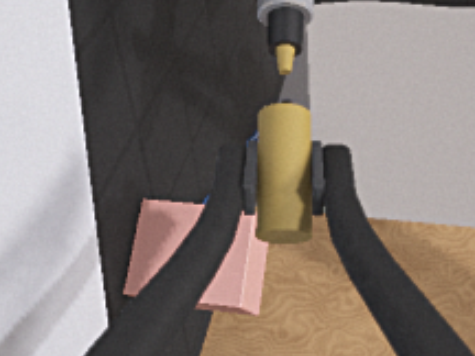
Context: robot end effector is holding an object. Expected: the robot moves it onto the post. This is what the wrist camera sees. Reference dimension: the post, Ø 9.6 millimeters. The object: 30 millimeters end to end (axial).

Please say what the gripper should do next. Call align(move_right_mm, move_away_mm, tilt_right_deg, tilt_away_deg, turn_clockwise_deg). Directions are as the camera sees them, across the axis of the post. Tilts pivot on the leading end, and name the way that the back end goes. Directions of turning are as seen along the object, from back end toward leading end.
align(0.0, 0.0, 0, 0, 0)
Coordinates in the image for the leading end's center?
(284, 114)
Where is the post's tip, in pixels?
(285, 72)
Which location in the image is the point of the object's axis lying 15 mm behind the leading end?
(284, 173)
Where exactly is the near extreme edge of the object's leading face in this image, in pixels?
(284, 102)
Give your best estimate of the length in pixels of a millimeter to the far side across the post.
2.0
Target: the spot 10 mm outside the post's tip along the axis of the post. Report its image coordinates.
(284, 109)
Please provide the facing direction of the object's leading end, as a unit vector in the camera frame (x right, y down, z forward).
[0.01, -0.90, 0.44]
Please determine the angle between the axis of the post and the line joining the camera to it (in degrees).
61
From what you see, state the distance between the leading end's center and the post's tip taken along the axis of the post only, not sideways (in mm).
11.3
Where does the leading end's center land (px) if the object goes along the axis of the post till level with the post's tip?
(285, 72)
